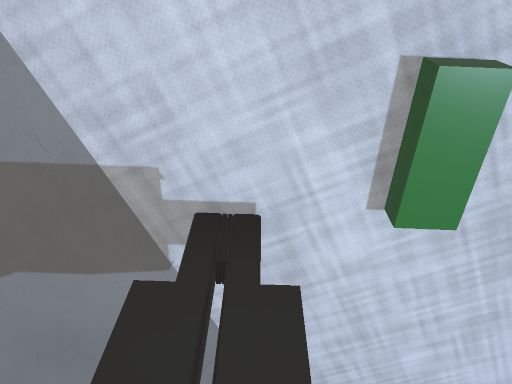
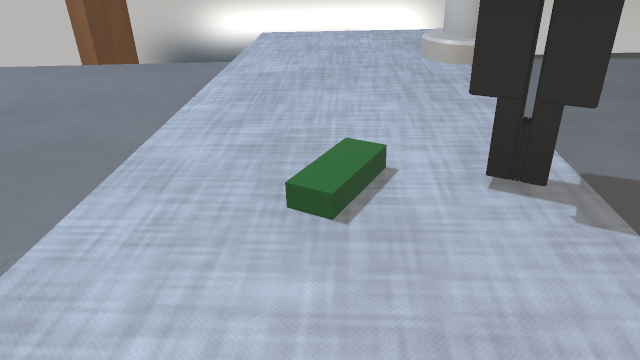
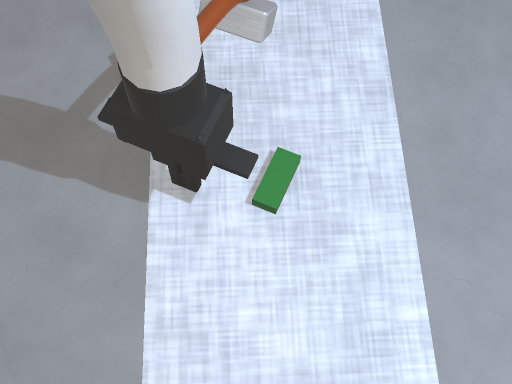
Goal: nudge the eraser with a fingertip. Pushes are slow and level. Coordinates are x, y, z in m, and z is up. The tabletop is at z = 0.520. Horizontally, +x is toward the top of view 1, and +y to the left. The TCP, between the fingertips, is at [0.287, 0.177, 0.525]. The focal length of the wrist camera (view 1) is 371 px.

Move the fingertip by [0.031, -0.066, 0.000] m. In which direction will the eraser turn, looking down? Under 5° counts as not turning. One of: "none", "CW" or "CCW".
none

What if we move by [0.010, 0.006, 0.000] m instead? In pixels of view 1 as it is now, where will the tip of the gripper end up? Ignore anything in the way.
[209, 201]

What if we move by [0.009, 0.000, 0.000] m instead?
[226, 203]
